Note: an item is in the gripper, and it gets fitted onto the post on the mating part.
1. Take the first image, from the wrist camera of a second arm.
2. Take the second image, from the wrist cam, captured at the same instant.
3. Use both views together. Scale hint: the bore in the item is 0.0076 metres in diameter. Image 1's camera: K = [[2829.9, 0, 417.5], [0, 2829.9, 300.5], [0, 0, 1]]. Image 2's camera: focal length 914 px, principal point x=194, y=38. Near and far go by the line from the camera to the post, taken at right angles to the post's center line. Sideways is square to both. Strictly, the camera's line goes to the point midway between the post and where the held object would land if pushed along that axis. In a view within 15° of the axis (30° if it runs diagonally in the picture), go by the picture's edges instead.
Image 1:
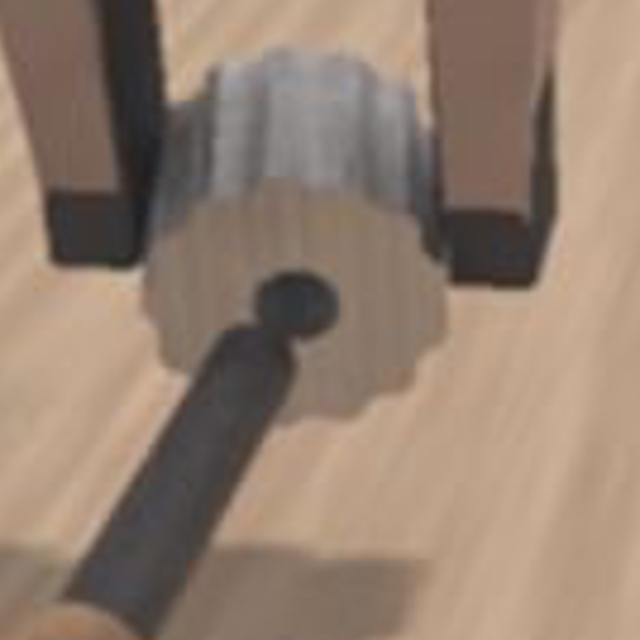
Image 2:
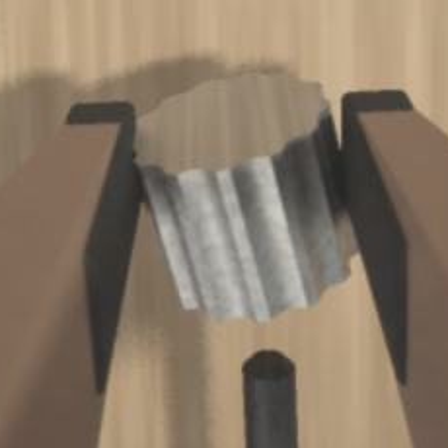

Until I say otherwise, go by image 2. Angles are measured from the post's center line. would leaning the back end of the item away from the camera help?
yes
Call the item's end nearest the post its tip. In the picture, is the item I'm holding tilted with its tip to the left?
No
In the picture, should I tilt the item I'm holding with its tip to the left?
Yes
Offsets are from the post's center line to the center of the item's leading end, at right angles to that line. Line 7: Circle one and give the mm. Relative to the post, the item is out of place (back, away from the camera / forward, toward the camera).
Back, away from the camera, 1.5 mm
